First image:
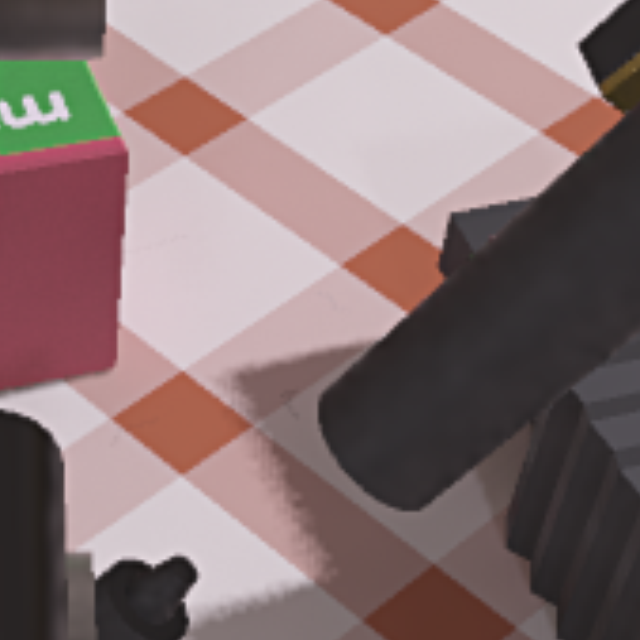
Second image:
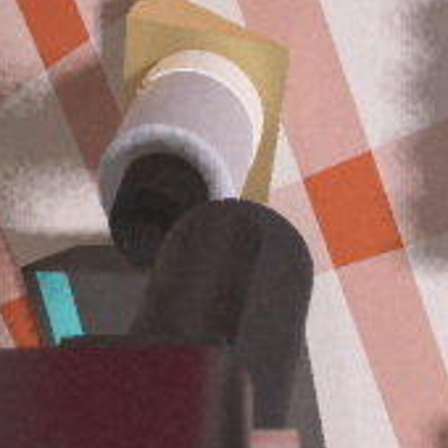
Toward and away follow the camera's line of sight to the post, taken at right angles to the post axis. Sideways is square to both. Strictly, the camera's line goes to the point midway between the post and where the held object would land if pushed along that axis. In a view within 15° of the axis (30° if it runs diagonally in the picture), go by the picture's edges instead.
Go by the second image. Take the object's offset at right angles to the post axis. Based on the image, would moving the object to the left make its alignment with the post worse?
No
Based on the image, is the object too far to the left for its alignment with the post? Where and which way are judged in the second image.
No
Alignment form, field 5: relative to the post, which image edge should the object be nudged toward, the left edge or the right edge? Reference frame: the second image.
Left edge
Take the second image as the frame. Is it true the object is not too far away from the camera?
Yes
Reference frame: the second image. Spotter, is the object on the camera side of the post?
Yes
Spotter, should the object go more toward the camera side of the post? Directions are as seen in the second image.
No
